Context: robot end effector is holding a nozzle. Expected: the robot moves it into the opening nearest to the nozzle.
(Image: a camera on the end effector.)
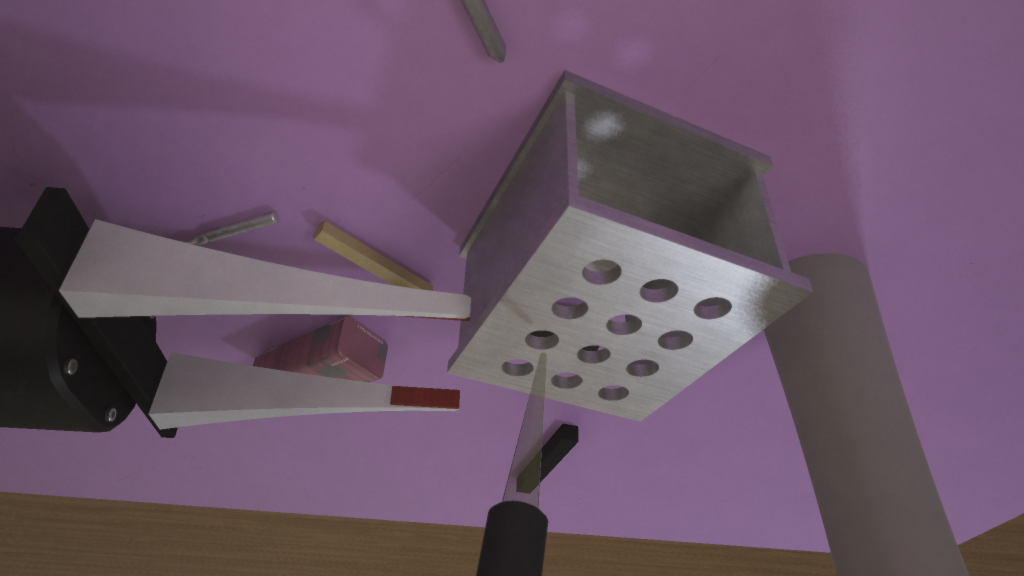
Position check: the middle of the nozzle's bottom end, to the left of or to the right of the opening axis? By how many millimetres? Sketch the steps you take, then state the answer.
Leading end at x=543, y=354, opening at x=542, y=340
Gap along the axis ≈ 7.5 mm
Pushed straight in, it lands at x=543, y=334
Its miss has a component of 1.5 px right
Scale that way ≈ 3.18 px/mm
Offset = 1.5 / 3.18 = 0.5 mm
Answer: right, 0.5 mm
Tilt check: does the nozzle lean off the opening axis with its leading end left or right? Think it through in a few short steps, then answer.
Leading end at x=543, y=354
50 mm back along its center line: x=520, y=503
If it were straight, that would be at x=543, y=517
The difference has a component of 22.8 px left
At about 3.91 px/mm, that's 22.8 / 3.91 = 5.8 mm
Its tail end leans asin(5.8 / 50) = 7° that way, so its leading end points right
Answer: right
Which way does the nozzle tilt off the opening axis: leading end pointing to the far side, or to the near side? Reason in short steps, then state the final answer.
If it were straight, the nozzle would be seen about 57° from end-on
It's seen about 49° from end-on
Its tail end leans 57 - 49 = 8° to the near side, so its leading end points to the far side
Answer: far side
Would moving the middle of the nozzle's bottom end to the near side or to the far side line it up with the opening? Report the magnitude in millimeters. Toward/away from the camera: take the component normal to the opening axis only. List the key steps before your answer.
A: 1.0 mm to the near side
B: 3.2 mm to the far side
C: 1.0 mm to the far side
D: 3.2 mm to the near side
Leading end at x=543, y=354, opening at x=542, y=340
Gap along the axis ≈ 7.5 mm
Pushed straight in, it lands at x=543, y=334
Its miss has a component of 5.7 px to the near side
Scale that way ≈ 1.79 px/mm
Offset = 5.7 / 1.79 = 3.2 mm
Answer: B
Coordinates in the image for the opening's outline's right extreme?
x=559, y=340
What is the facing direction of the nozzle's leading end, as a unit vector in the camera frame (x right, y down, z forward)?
[0.15, -0.68, 0.72]
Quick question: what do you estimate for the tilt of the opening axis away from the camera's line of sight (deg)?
56 deg
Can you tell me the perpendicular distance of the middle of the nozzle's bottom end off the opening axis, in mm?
3.2 mm
